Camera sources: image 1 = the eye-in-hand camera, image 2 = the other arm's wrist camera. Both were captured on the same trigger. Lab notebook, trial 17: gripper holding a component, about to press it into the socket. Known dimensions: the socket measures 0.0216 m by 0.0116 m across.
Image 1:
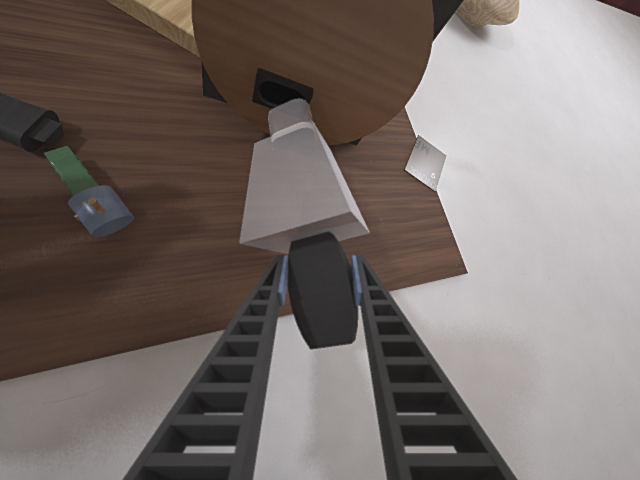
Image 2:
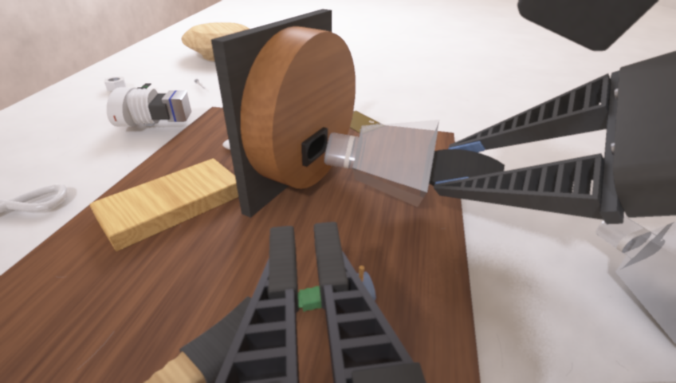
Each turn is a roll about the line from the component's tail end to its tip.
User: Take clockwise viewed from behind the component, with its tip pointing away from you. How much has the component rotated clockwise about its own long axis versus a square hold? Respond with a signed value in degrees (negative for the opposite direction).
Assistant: -19
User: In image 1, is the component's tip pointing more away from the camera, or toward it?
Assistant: Away
